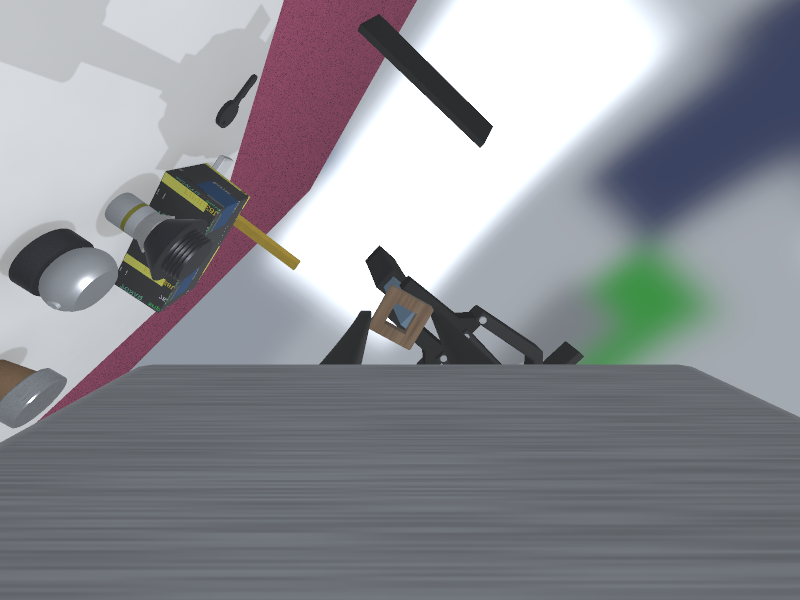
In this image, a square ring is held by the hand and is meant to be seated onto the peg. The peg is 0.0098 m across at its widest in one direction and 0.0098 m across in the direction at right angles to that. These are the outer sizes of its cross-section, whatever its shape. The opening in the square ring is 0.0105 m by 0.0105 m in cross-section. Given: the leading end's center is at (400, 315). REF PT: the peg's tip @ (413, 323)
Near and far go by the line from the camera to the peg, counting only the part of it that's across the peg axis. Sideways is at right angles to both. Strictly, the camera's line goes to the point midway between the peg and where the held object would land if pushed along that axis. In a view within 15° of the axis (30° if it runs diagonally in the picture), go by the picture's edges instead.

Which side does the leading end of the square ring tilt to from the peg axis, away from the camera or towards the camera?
away
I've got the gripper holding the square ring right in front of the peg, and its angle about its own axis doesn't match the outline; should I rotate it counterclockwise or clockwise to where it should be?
Rotate it 13° clockwise.
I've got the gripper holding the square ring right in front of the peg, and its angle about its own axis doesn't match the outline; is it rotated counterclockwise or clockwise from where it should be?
It's rotated 13° counterclockwise from where it should be.
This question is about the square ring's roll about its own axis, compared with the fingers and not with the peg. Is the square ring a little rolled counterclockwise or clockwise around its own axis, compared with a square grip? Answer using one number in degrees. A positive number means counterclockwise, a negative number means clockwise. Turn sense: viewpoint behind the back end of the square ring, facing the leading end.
-29
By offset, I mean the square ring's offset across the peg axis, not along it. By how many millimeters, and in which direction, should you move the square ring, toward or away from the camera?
20.4 mm away from the camera
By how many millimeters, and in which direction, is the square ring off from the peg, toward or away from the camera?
20.4 mm toward the camera
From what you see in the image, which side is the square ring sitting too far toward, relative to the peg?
The left
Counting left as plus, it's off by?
4.0 mm
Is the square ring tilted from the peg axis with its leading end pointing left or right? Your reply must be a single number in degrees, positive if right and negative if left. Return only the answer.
4
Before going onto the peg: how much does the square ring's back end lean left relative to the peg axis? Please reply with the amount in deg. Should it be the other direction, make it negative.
4
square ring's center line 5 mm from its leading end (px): (400, 318)
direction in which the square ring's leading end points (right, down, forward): [0.00, -0.20, 0.98]
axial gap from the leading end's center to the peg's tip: 23.4 mm
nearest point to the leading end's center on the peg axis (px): (424, 345)
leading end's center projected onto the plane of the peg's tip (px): (390, 295)
